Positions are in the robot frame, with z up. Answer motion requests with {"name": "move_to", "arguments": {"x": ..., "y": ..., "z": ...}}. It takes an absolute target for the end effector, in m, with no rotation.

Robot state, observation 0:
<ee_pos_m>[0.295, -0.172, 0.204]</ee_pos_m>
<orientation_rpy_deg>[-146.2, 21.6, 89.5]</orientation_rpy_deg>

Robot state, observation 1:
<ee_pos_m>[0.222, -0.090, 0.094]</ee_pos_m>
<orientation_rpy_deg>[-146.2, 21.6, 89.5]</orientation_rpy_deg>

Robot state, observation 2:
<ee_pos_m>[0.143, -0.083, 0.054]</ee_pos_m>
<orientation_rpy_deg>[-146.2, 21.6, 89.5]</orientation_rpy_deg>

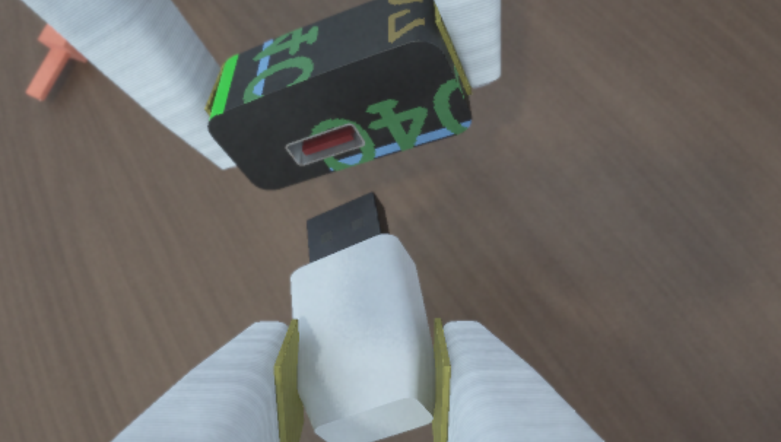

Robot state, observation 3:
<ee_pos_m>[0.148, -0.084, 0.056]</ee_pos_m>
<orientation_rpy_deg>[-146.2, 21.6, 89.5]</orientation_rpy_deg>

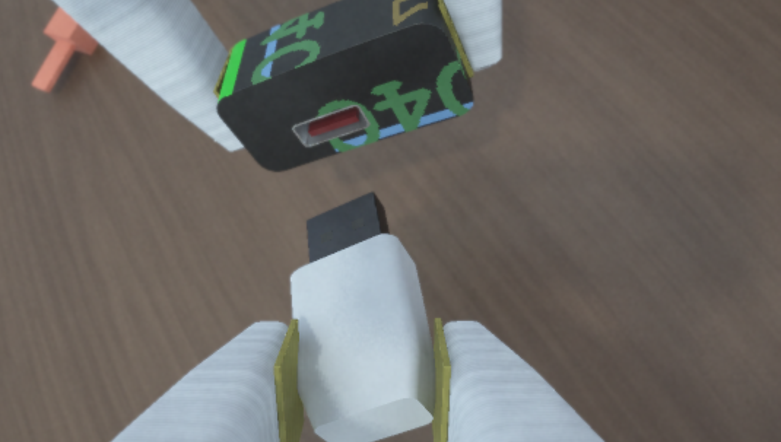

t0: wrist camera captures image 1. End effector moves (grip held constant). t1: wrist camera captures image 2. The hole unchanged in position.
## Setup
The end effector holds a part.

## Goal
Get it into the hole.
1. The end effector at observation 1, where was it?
[0.222, -0.090, 0.094]
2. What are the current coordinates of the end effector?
[0.148, -0.084, 0.056]
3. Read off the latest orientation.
[-146.2, 21.6, 89.5]
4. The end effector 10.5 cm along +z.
{"name": "move_to", "arguments": {"x": 0.148, "y": -0.084, "z": 0.161}}
